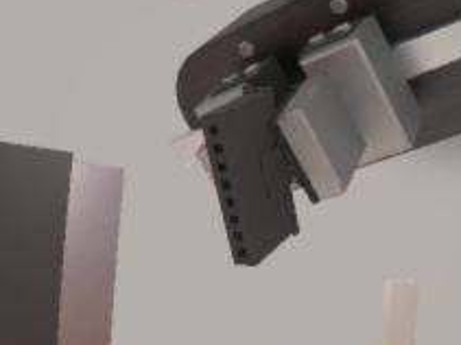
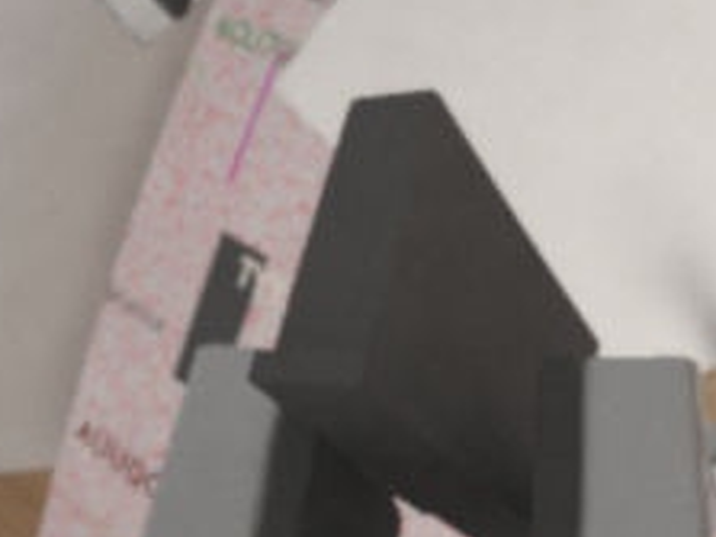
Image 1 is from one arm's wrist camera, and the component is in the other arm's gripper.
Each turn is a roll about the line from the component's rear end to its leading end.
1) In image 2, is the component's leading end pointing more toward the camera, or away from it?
Away

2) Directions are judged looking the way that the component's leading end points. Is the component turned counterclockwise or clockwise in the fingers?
Counterclockwise
